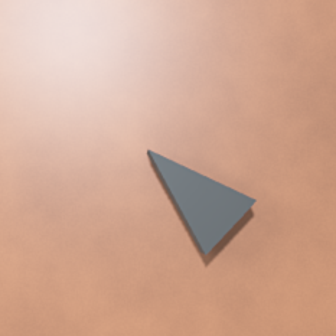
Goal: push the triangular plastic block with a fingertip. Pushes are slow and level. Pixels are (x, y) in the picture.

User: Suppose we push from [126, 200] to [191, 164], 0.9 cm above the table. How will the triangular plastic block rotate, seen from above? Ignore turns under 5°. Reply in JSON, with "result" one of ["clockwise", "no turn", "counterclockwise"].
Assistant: {"result": "clockwise"}
